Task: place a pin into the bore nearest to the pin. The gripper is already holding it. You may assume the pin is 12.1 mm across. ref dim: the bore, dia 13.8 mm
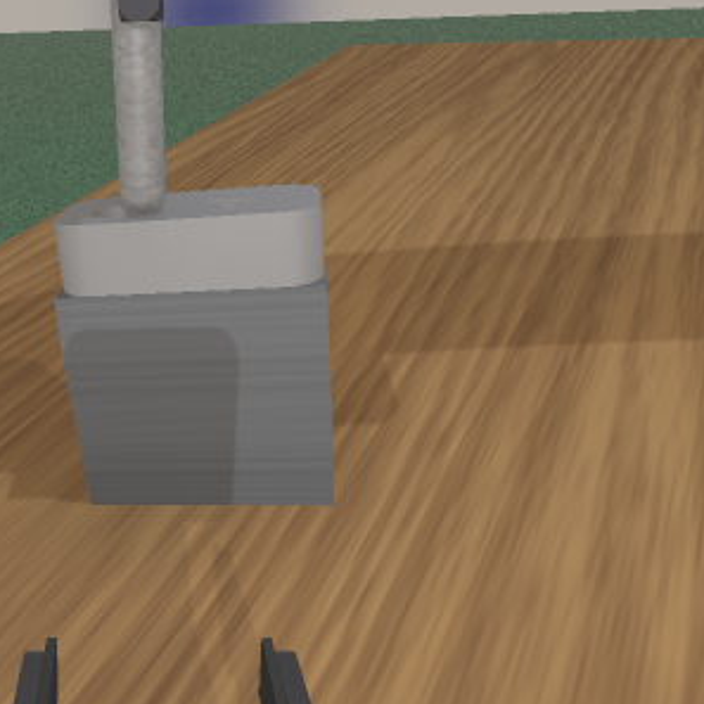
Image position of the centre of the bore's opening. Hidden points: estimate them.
[117, 211]
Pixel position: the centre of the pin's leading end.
[144, 212]
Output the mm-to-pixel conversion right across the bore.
3.7
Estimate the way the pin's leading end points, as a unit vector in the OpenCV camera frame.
[0.05, 0.95, 0.30]
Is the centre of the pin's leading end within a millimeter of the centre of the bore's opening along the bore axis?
Yes
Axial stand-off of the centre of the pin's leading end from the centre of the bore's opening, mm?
0.2 mm
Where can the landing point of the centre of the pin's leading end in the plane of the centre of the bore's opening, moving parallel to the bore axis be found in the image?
[144, 212]
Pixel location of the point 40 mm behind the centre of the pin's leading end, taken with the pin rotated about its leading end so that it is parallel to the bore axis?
[126, 53]
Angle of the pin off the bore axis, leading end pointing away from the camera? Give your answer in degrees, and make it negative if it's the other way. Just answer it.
-1
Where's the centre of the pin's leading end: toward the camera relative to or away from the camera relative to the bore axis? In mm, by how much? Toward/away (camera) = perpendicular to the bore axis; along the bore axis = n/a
Unclear from this view: probably between 9.0 mm toward and 4.0 mm away. I'd look again from closer, or from another side.
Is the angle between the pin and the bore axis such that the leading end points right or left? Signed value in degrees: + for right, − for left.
-4
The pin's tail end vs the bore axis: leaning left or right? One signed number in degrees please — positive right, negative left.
4
